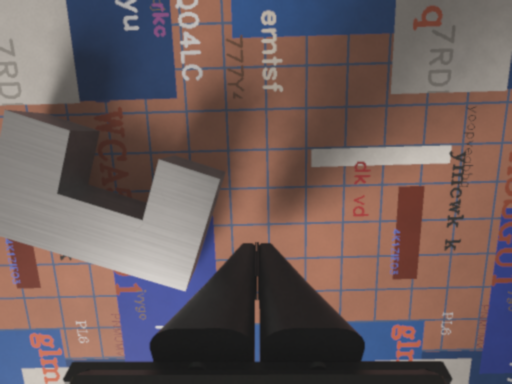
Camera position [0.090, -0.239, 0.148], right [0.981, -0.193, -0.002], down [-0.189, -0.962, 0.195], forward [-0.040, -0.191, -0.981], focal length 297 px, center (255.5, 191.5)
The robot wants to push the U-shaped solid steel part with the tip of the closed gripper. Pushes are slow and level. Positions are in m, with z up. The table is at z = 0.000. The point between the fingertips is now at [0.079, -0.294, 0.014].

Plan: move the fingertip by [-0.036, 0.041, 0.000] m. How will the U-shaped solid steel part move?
It slides, and turns counterclockwise by about 15° (seen from above).

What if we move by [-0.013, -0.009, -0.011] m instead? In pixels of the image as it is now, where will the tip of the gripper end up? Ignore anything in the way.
[235, 266]
